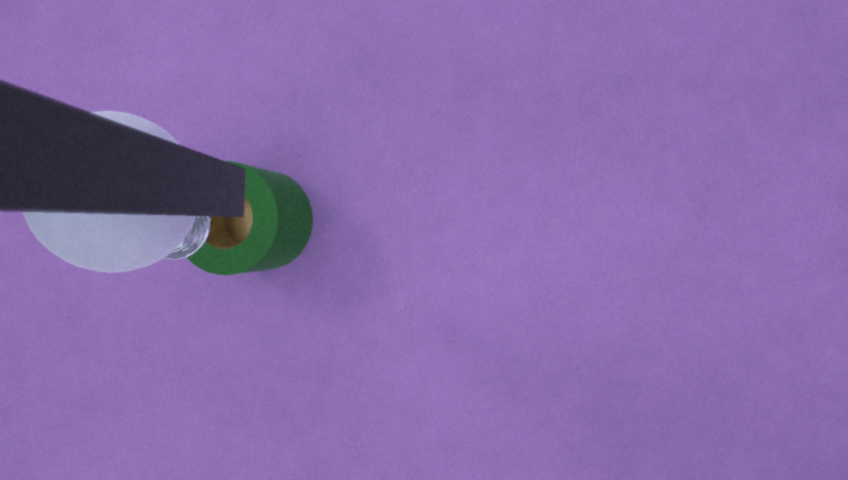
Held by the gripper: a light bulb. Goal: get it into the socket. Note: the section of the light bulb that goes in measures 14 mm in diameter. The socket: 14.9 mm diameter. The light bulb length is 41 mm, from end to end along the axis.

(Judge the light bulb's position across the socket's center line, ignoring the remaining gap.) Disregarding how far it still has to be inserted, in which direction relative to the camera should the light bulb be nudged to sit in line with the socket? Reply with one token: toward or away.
away

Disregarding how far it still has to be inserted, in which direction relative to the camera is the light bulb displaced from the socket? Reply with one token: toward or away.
toward

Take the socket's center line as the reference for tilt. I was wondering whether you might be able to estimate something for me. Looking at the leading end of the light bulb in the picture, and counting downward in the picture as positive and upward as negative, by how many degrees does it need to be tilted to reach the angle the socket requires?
-10°

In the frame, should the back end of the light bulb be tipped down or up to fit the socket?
down

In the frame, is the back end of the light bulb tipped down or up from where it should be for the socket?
up

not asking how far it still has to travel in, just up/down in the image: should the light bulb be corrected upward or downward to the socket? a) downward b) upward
b

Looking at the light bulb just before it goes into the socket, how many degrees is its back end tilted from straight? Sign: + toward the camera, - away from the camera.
+15°
